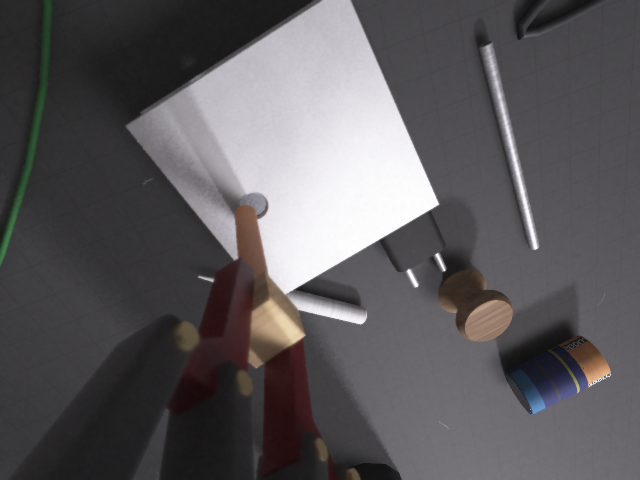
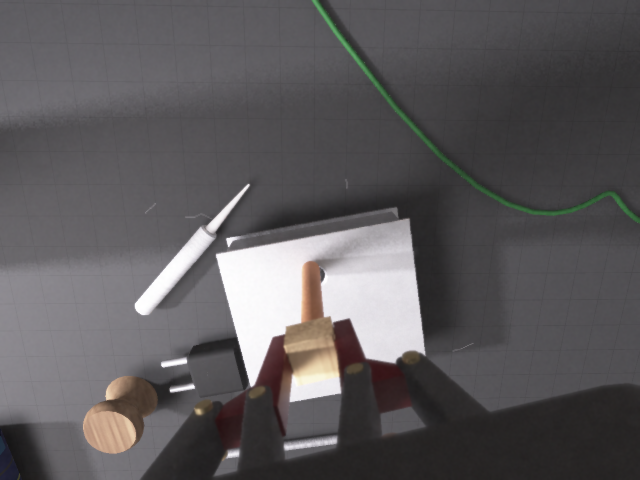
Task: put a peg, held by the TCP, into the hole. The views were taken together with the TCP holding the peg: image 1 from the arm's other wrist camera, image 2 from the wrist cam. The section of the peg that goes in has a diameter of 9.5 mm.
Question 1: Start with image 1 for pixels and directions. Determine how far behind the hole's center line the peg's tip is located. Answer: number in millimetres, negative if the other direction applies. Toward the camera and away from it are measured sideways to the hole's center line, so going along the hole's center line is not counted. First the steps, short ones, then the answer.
Image 1: tip at x=245, y=214, hole at x=253, y=206
Image 2: tip at x=310, y=269, hole at x=314, y=277
Let g be the gap along the axis, d the offset away from image 1's camera, and s the offset to the right in image 1
s ≈ -3.8 mm
In image 1 it looks 3.3 mm out along the axis: 0.37 g + 0.93 d + 0.03 s = 3.3
In image 2 it looks -4.4 mm out along the axis: 0.36 g - 0.34 d + 0.87 s = -4.4
Solving: g = 0.3 mm, d = 3.5 mm
So: 3.5
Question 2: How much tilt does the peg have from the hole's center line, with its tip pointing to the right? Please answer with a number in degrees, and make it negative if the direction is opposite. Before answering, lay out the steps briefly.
Tip at x=245, y=214
50 mm back along its center line: x=253, y=270
If it were straight, that would be at x=249, y=272
The difference has a component of 3.9 px to the right
At about 3.01 px/mm, that's 3.9 / 3.01 = 1.3 mm
Its tail end leans asin(1.3 / 50) = 1° that way, so its tip points to the left
So: -1
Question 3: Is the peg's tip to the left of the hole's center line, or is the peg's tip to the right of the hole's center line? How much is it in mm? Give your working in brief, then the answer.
Tip at x=245, y=214, hole at x=253, y=206
Gap along the axis ≈ 0.3 mm
Pushed straight in, it lands at x=245, y=214
Its miss has a component of 8.7 px to the left
Scale that way ≈ 2.28 px/mm
Offset = 8.7 / 2.28 = 3.8 mm
So: Left, 3.8 mm
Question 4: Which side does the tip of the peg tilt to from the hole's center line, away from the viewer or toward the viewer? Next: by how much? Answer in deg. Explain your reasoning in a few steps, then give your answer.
Tip at x=245, y=214
50 mm back along its center line: x=253, y=270
If it were straight, that would be at x=249, y=272
The difference has a component of 1.4 px toward the viewer
At about 2.55 px/mm, that's 1.4 / 2.55 = 0.5 mm
Its tail end leans asin(0.5 / 50) = 1° that way, so its tip points away from the viewer
So: Away, 1°
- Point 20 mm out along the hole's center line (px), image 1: x=255, y=224
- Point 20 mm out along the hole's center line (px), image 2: x=315, y=291
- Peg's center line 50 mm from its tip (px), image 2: x=312, y=313
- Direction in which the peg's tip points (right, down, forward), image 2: [-0.04, -0.30, 0.95]
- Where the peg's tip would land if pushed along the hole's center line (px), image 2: x=310, y=268
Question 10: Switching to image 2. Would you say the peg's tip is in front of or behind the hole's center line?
In front
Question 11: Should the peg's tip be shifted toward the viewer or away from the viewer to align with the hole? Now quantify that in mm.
Away, 4.8 mm
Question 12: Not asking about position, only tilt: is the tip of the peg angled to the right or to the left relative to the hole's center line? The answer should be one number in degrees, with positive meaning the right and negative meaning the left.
0
